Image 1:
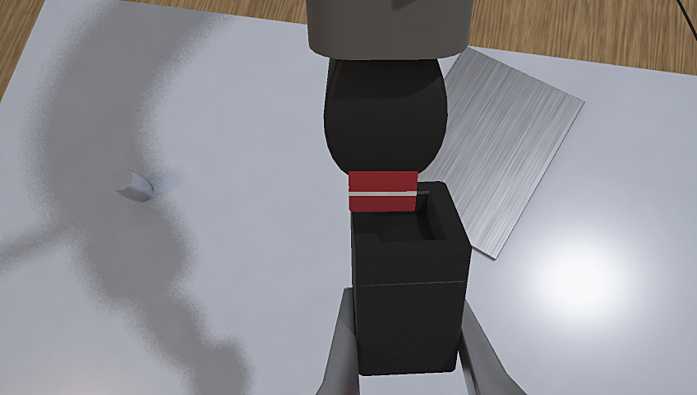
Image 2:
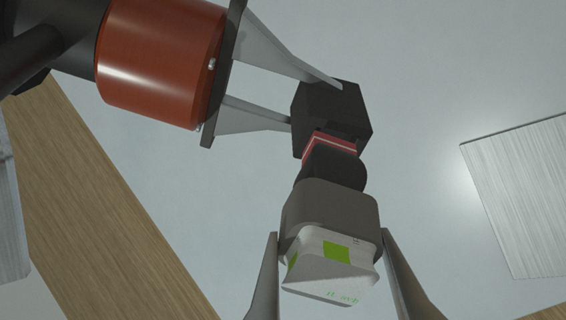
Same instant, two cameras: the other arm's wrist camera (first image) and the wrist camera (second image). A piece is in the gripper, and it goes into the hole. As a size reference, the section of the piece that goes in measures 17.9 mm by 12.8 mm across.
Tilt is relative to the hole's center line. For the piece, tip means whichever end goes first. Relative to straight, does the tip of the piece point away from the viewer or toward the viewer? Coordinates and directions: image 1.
away

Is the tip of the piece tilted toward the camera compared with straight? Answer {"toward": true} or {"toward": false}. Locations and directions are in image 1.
{"toward": false}

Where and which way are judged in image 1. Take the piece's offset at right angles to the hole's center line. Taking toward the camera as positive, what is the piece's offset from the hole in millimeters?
6 mm

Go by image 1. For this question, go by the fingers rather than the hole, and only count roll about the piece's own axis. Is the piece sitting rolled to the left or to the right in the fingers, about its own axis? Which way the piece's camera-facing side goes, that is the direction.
Left

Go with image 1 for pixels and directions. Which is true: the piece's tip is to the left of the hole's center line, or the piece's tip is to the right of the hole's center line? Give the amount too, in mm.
6 mm left

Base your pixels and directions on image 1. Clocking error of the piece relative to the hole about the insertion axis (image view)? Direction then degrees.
CW 3 deg

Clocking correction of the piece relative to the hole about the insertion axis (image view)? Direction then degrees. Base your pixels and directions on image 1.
CCW 3 deg
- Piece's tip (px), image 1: (380, 185)
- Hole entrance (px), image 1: (405, 214)
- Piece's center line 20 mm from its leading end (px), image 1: (382, 98)
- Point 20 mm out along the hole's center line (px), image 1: (408, 134)
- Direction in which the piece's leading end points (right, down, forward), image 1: [0.01, 0.79, 0.62]
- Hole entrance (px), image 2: (332, 144)
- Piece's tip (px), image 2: (328, 147)
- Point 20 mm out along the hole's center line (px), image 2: (337, 176)
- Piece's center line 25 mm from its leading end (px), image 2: (328, 191)
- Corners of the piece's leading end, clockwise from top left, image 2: (315, 130), (354, 143), (341, 164), (303, 151)
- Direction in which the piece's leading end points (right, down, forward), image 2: [0.09, -0.65, 0.75]
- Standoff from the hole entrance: 11 mm
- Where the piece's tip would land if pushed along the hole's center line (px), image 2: (325, 130)
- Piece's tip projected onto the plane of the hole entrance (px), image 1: (379, 229)

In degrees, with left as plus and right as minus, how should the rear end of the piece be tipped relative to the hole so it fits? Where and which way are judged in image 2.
-6°

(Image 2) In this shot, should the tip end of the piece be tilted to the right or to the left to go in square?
It should be tilted to the left.
